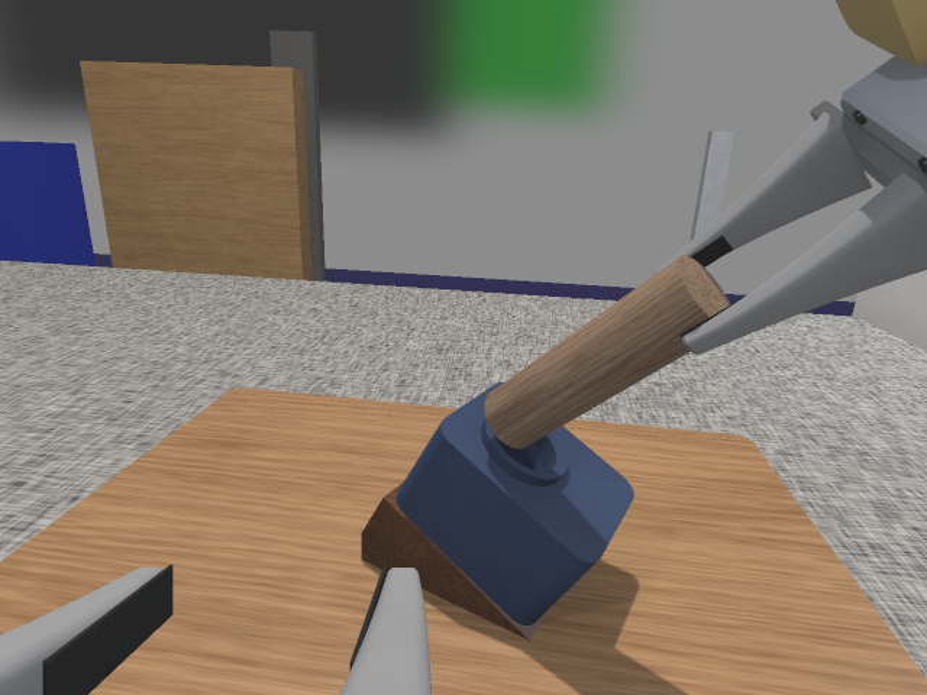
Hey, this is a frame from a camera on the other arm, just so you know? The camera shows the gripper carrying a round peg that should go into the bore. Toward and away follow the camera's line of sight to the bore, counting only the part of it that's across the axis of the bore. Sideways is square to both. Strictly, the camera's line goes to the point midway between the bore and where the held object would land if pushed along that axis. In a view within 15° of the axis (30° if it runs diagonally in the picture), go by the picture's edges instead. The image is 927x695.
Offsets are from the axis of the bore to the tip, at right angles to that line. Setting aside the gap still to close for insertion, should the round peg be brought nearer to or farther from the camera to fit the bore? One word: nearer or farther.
farther
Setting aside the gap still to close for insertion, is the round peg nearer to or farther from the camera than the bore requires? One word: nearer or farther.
nearer
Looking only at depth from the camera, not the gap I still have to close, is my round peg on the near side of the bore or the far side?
It's on the near side.
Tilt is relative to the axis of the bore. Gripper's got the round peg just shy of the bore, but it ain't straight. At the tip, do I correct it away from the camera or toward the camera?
Toward
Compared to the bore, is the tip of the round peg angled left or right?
Left.
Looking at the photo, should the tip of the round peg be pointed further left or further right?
It should be pointed further right.
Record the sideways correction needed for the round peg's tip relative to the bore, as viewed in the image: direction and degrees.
Right, 16°
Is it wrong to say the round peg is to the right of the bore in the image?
Yes
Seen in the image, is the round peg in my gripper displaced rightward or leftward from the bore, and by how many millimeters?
Leftward, 13.2 mm
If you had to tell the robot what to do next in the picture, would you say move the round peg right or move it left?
I'd say move it right.
